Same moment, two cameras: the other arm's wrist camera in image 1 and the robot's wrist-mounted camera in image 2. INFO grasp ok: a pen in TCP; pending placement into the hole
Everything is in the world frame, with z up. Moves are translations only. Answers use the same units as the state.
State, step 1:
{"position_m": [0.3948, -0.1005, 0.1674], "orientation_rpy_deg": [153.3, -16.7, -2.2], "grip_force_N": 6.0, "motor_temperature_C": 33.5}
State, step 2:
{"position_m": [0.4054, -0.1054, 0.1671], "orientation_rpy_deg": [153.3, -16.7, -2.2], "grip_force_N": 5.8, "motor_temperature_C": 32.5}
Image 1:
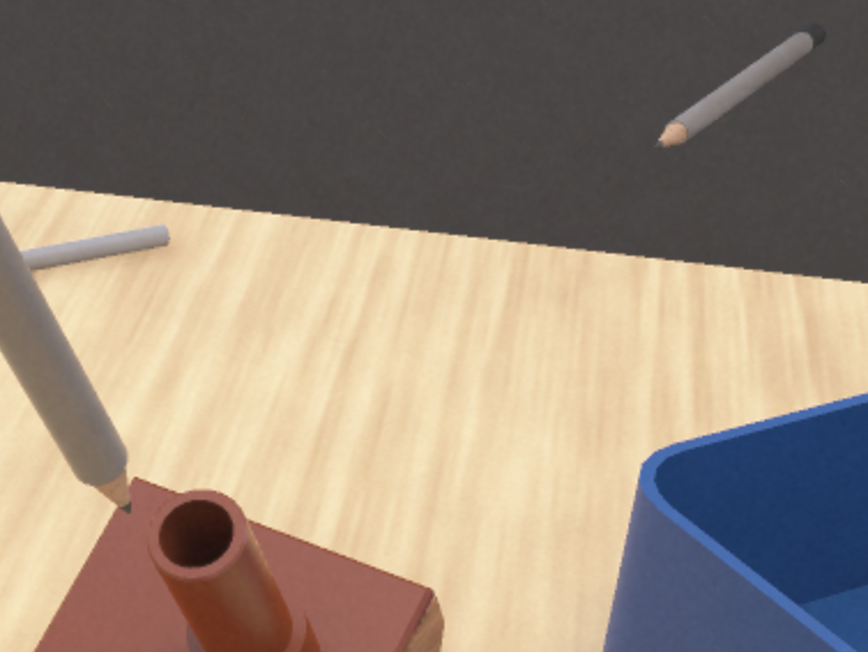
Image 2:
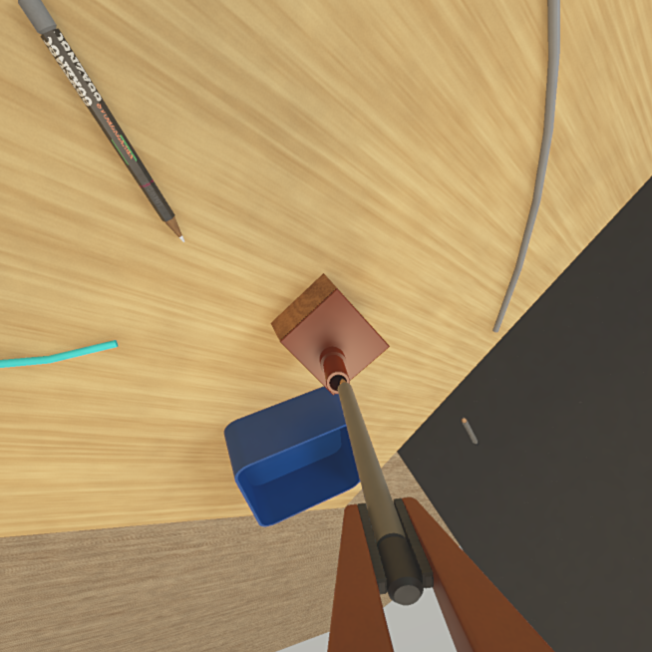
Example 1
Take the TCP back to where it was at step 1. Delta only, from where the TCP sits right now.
[-0.0106, 0.0049, 0.0003]
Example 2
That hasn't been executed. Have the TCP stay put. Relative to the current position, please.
[0.0000, 0.0000, 0.0000]
